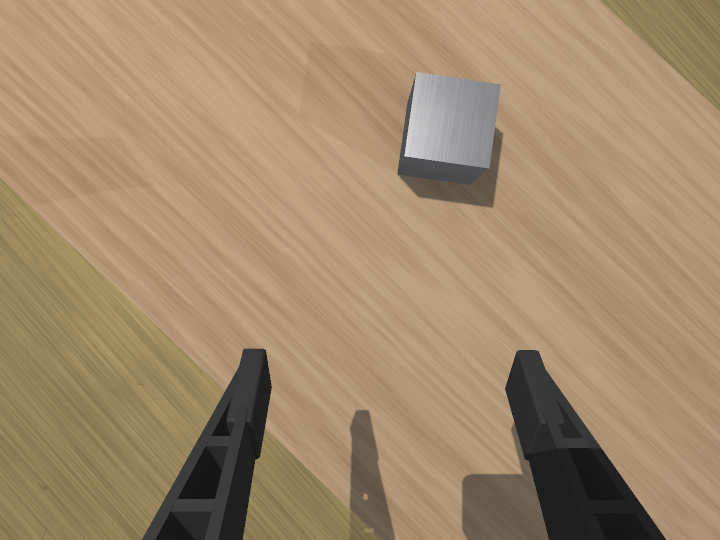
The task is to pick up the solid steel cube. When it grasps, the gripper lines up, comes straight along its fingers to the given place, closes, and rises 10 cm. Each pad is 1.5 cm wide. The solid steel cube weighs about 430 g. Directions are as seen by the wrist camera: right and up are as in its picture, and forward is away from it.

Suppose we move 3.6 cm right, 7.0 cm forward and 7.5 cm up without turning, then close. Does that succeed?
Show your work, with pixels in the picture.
Open fingertips: [382, 160] and [543, 161]
Their height above the table: 4.5 cm
Way in: clear.
Between the pads: nothing. They close 0.5 cm short of it.
Answer: No.

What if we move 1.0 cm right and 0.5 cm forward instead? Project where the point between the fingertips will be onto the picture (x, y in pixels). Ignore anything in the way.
[422, 365]

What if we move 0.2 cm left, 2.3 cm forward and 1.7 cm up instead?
[380, 303]

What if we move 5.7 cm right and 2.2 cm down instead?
[590, 446]

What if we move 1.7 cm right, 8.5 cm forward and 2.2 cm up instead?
[415, 283]
